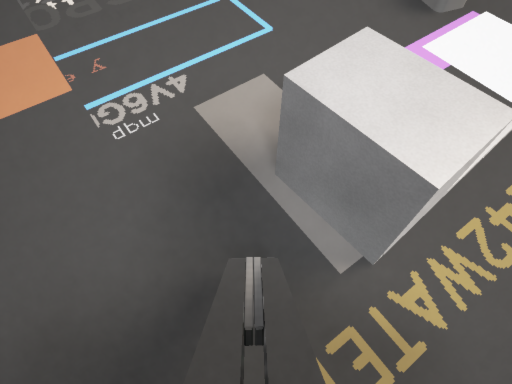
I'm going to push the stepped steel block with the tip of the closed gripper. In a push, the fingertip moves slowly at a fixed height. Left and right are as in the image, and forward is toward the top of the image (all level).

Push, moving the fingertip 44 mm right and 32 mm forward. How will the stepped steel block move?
It slides, and turns counterclockwise by about 15° (seen from above).

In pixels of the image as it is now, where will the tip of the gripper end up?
(377, 178)

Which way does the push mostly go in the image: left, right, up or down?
right

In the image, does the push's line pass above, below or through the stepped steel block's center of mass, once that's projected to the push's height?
Below it

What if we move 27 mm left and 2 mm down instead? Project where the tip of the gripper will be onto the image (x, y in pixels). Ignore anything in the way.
(166, 266)

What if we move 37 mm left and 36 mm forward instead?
(152, 167)

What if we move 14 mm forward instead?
(253, 222)
